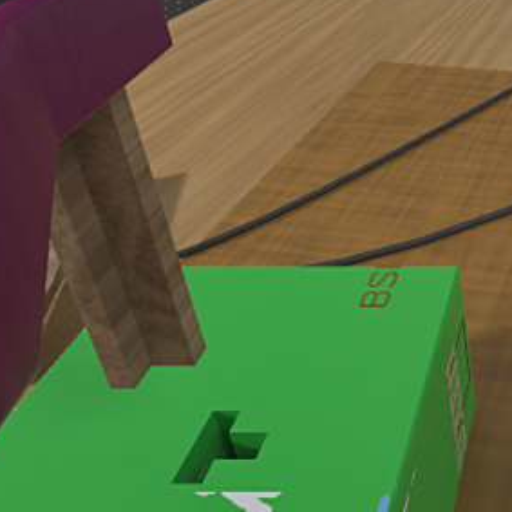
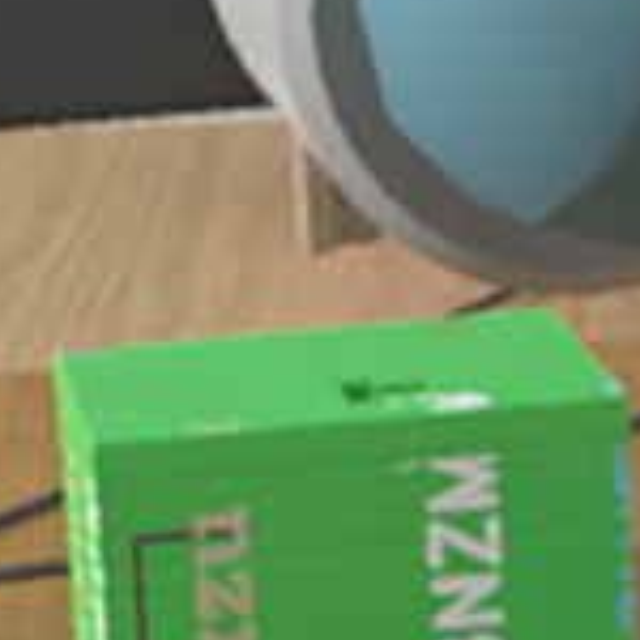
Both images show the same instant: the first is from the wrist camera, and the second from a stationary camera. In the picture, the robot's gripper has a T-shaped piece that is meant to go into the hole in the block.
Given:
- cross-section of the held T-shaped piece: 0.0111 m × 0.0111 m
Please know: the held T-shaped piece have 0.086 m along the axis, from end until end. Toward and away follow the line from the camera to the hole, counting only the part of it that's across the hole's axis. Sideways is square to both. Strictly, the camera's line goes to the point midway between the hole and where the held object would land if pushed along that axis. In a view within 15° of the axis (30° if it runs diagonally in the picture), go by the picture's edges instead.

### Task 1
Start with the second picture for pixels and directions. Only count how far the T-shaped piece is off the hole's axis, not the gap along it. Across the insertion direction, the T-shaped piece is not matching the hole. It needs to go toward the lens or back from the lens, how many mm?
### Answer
Back from the lens, 1 mm.
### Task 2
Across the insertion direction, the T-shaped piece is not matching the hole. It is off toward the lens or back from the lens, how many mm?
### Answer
Toward the lens, 1 mm.
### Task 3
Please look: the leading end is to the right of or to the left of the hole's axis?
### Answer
left
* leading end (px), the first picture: [168, 358]
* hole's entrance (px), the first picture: [227, 445]
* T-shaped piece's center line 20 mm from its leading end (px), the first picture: [136, 267]
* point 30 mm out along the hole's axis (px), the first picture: [187, 322]
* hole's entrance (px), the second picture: [385, 389]
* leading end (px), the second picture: [342, 244]
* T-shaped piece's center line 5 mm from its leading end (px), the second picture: [340, 210]
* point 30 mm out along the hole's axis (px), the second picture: [374, 185]
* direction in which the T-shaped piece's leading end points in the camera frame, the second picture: [0.07, 0.95, 0.30]
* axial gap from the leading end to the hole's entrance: 22 mm
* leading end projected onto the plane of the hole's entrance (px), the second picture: [350, 392]
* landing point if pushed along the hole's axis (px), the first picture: [198, 445]
